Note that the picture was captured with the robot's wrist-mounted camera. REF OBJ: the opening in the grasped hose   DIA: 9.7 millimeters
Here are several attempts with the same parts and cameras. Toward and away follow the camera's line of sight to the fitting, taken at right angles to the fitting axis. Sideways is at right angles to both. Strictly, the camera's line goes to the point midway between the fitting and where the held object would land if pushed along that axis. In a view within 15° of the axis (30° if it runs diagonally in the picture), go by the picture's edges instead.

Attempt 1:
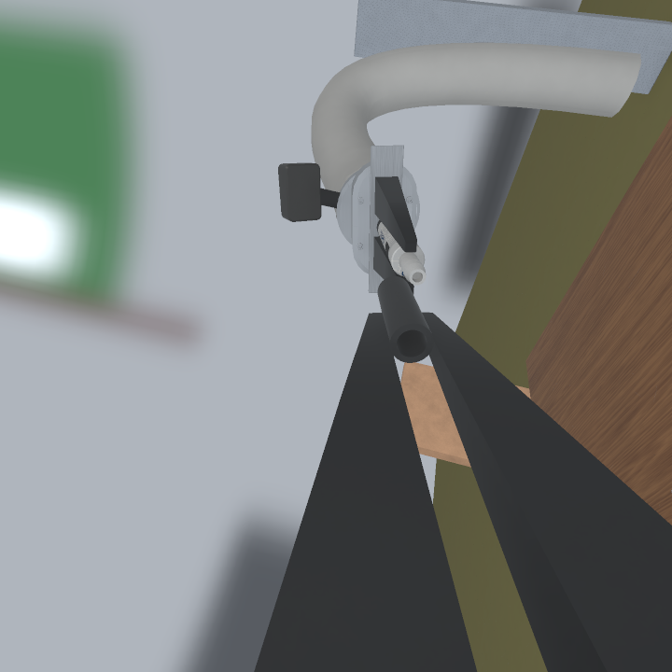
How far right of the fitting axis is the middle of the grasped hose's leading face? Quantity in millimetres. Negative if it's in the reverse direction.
-11.9
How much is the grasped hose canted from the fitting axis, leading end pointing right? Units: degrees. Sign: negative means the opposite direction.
0
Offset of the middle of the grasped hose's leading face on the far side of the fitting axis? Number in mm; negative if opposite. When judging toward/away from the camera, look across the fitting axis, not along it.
1.2
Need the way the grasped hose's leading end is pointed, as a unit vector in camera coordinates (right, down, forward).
[0.02, -0.42, 0.91]

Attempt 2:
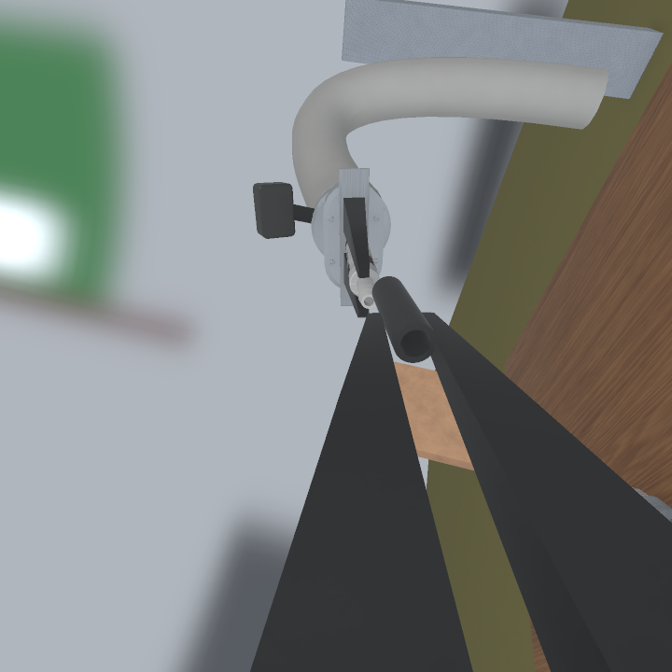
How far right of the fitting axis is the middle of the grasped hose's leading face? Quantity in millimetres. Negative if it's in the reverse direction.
9.5
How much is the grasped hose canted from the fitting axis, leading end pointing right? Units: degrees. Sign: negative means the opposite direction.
-3
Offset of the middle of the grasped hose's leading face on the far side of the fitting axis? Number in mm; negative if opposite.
-5.9
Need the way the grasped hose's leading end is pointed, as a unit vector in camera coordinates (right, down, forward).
[-0.05, -0.42, 0.90]

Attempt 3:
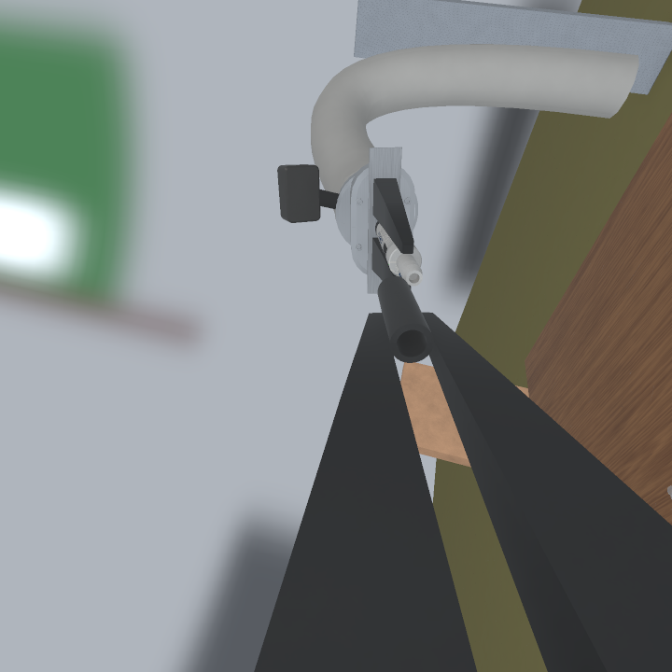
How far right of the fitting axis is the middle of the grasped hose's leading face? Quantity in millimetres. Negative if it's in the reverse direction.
-10.5
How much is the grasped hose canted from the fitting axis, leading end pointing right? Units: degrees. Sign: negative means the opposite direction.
0
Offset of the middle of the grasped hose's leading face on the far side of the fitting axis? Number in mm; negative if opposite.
0.7
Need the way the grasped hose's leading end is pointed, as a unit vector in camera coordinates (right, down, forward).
[0.02, -0.42, 0.91]

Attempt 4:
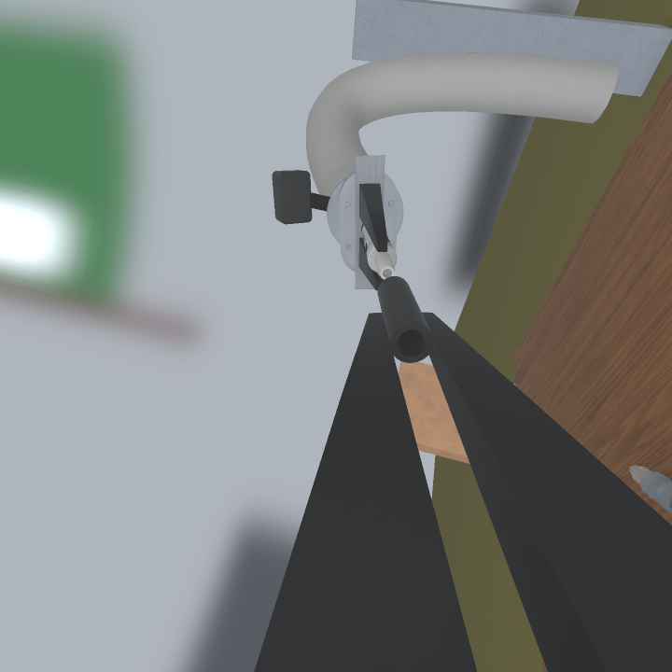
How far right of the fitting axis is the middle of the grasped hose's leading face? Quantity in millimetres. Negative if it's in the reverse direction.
0.0
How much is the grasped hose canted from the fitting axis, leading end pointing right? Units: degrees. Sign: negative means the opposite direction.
0
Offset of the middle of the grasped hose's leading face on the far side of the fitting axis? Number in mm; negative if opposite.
0.0
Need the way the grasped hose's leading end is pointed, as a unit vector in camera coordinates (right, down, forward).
[0.02, -0.42, 0.91]

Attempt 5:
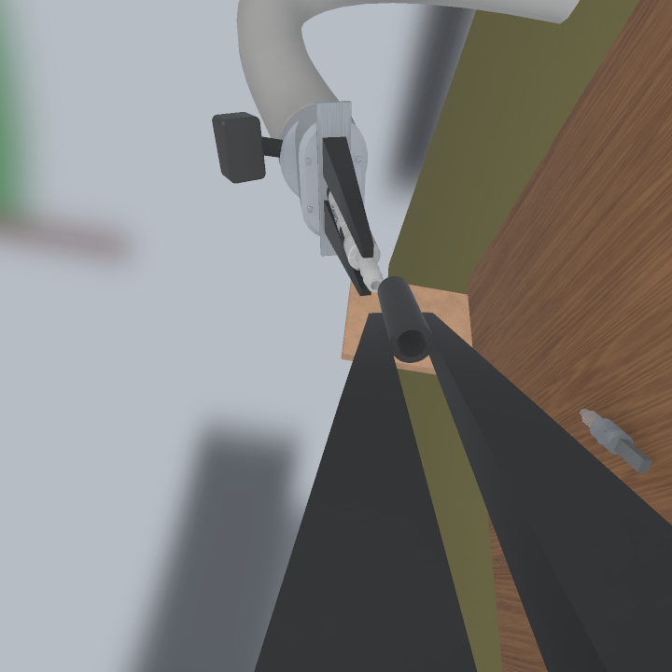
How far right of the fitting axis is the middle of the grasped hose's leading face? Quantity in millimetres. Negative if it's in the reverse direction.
6.2
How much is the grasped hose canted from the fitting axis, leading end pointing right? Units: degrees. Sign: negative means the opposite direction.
2
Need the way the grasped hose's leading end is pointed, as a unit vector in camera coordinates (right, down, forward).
[0.02, -0.42, 0.91]

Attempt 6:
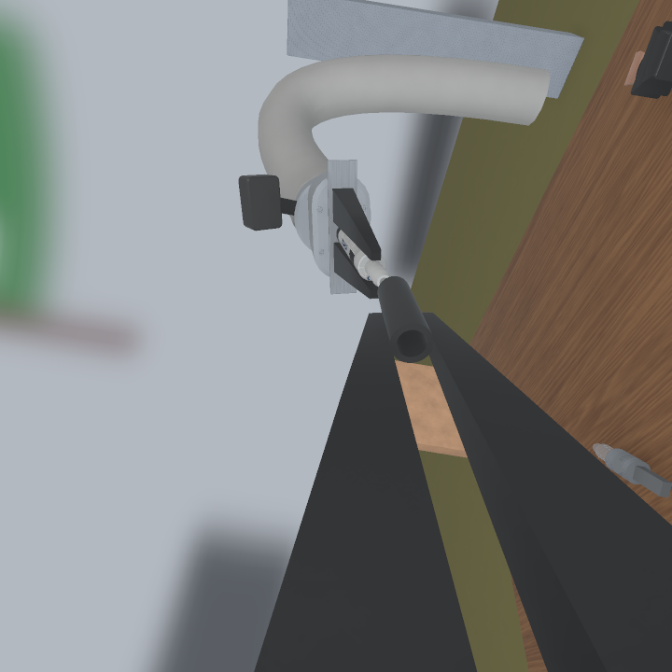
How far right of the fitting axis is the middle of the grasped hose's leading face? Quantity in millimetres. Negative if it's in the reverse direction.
-2.5
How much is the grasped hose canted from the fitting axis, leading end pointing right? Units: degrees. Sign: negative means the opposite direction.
8
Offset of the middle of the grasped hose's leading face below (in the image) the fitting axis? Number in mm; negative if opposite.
-4.4
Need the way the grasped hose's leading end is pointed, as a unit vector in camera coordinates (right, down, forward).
[0.02, -0.42, 0.91]

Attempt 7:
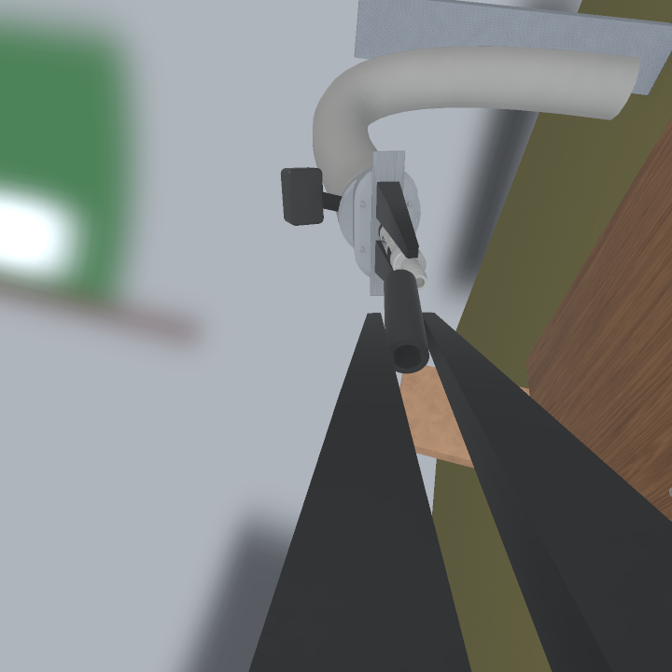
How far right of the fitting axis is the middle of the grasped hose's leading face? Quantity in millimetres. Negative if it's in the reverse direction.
-7.6
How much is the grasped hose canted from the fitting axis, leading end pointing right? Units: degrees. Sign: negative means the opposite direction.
8
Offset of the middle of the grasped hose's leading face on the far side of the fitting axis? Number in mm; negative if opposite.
-5.0
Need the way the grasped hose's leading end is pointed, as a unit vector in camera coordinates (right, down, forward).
[0.09, -0.57, 0.82]

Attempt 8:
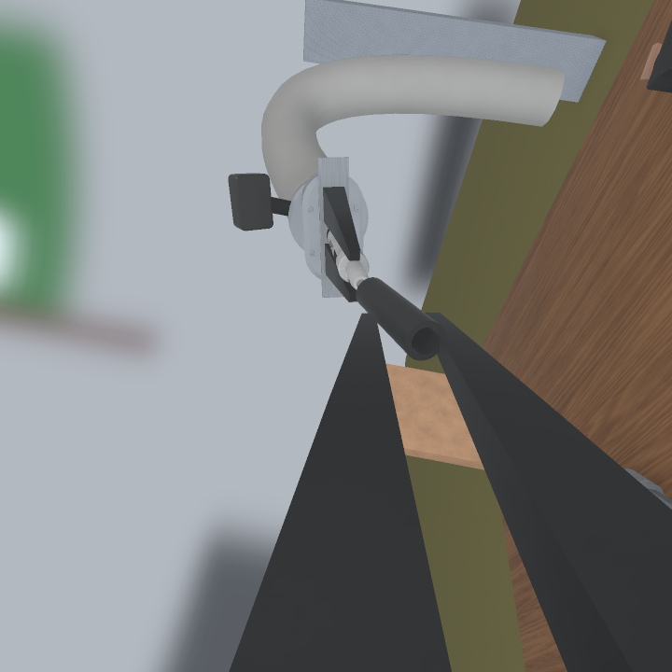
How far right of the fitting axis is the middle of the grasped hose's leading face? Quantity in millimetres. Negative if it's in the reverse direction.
2.1
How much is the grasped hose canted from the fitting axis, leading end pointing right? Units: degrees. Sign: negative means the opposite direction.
-9
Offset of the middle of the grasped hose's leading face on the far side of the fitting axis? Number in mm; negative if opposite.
1.2
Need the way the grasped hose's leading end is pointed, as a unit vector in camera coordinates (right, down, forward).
[-0.26, -0.40, 0.88]
